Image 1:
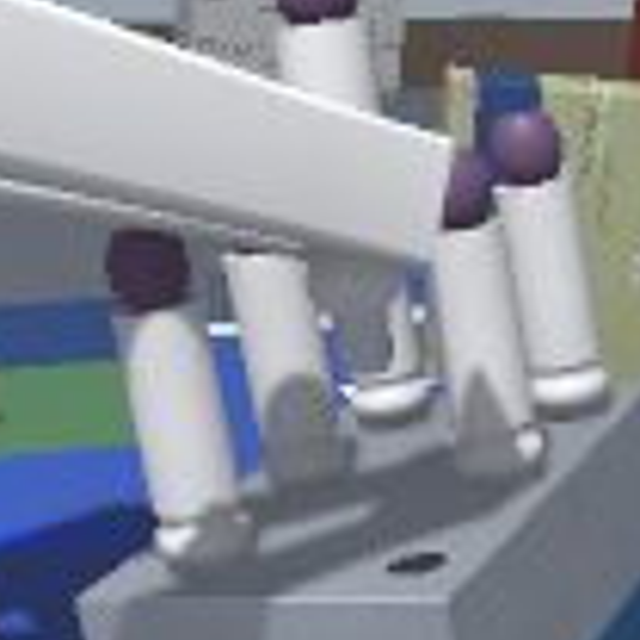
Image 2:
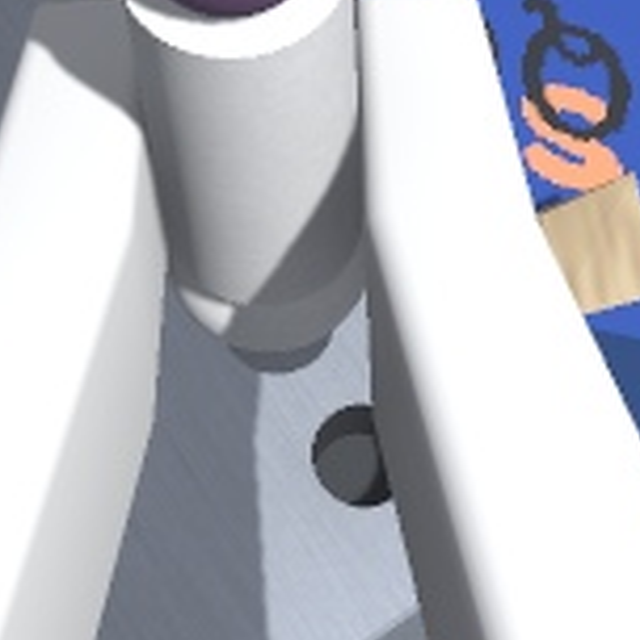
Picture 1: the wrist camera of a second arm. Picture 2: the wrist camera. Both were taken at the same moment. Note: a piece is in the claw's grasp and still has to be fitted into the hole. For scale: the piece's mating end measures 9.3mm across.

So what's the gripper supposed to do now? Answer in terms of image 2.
Swing the piece's rear end 2 degrees right and 6 degrees closer to the camera, pivoting on its tip. Shift the piece 7.3 mm right and 1.0 mm closer to the camera. Then slide it straight in.
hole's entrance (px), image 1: (417, 564)
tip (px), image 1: (366, 373)
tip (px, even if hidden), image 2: (279, 332)
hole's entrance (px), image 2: (362, 455)
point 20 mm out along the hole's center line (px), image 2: (366, 384)
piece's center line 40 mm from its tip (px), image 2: (247, 72)
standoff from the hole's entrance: 29.5 mm
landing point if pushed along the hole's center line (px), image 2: (284, 442)
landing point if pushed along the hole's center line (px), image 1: (399, 552)
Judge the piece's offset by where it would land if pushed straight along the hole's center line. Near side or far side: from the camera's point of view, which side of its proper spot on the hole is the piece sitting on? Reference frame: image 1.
Far side
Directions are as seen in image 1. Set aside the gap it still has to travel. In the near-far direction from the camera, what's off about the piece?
It's too far from the camera.
